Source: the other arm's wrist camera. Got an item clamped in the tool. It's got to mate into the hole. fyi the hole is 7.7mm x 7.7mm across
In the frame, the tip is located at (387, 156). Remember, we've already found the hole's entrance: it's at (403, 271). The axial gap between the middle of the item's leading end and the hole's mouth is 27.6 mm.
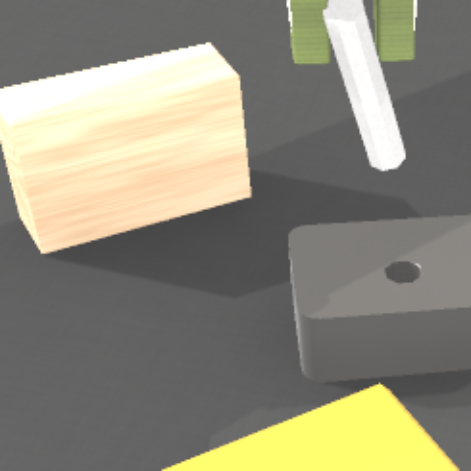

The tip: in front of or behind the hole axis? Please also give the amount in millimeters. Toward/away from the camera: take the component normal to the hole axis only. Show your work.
Tip at (387, 156), hole at (403, 271)
Gap along the axis ≈ 27.6 mm
Pushed straight in, it lands at (388, 261)
Its miss has a component of 9.3 px away from the viewer
Scale that way ≈ 2.76 px/mm
Offset = 9.3 / 2.76 = 3.4 mm
So: behind, 3.4 mm

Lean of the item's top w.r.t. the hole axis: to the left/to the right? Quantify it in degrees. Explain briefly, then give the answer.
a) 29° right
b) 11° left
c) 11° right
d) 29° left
Tip at (387, 156)
30 mm back along its center line: (354, 47)
If it were straight, that would be at (385, 22)
The difference has a component of 30.8 px to the left
At about 5.28 px/mm, that's 30.8 / 5.28 = 5.8 mm
Its top leans asin(5.8 / 30) = 11° that way, so its tip points to the right
So: b

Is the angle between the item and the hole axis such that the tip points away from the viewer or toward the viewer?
away

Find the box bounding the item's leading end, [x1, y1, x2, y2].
[369, 142, 405, 170]

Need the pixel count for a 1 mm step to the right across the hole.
4.5
